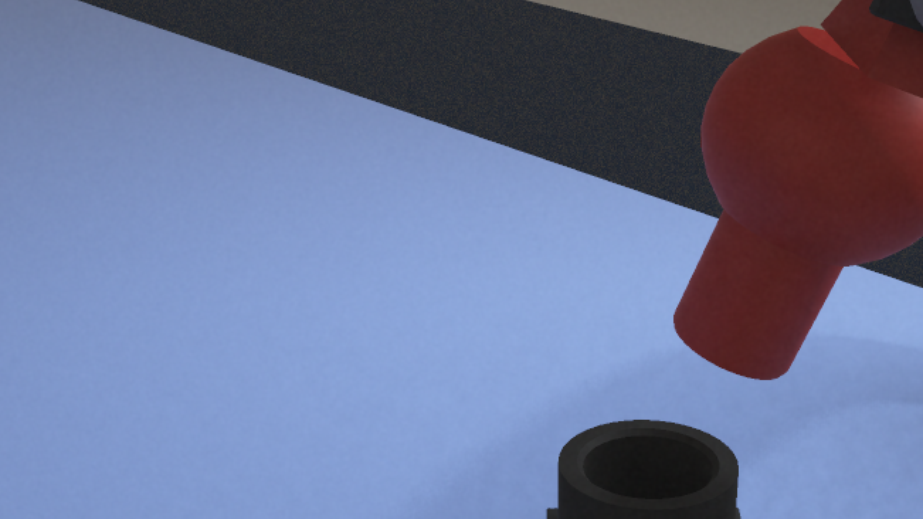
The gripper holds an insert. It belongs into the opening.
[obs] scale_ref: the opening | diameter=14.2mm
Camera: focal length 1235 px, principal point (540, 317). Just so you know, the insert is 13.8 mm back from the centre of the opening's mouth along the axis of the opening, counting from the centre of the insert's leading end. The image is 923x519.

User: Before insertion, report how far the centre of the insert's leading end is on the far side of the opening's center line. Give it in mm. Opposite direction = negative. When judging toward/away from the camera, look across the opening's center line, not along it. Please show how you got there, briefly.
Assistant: Leading end at (729, 345), opening at (648, 461)
Gap along the axis ≈ 13.8 mm
Pushed straight in, it lands at (721, 460)
Its miss has a component of 5.7 px to the far side
Scale that way ≈ 4.53 px/mm
Offset = 5.7 / 4.53 = 1.3 mm
Answer: 1.3

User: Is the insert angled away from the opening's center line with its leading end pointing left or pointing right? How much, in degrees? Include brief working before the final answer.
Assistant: Leading end at (729, 345)
30 mm back along its center line: (861, 83)
If it were straight, that would be at (747, 58)
The difference has a component of 115.6 px right
At about 10.71 px/mm, that's 115.6 / 10.71 = 10.8 mm
Its rear end leans asin(10.8 / 30) = 21° that way, so its leading end points left
Answer: 21° left

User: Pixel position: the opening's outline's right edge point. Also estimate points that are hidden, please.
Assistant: (713, 465)

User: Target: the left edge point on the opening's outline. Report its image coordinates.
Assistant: (583, 457)

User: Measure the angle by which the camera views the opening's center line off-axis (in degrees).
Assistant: 60

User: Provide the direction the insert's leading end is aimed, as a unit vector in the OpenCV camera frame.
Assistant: [-0.35, 0.84, 0.42]
